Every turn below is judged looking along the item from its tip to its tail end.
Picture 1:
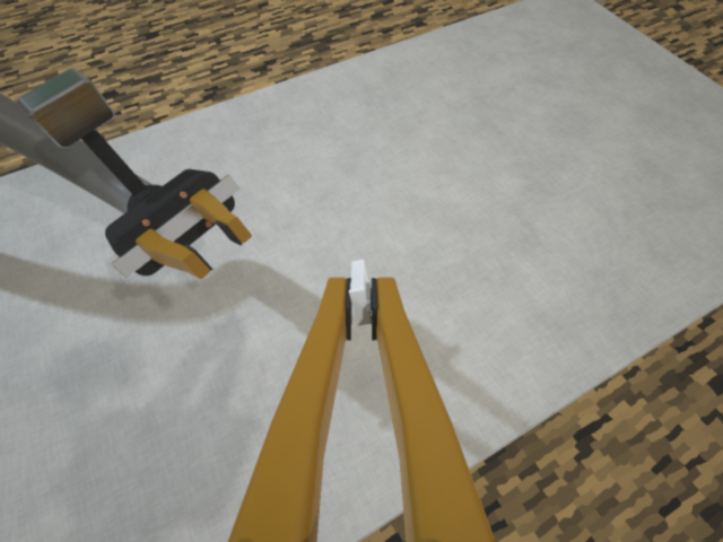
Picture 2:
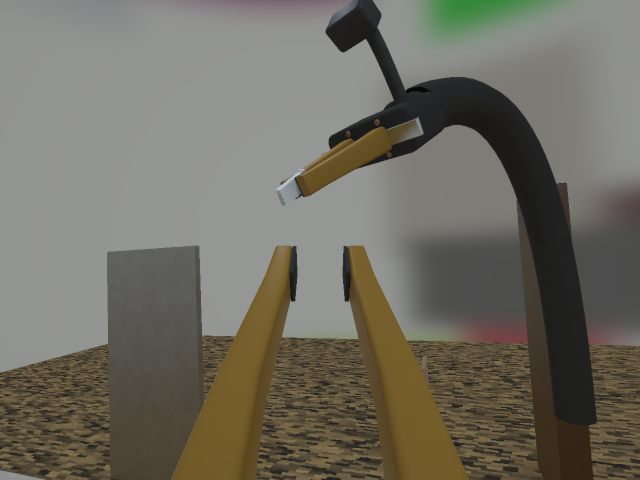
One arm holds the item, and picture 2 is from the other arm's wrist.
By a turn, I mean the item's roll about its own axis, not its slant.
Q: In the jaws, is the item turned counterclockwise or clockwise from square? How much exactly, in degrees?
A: Clockwise, 11.7 degrees
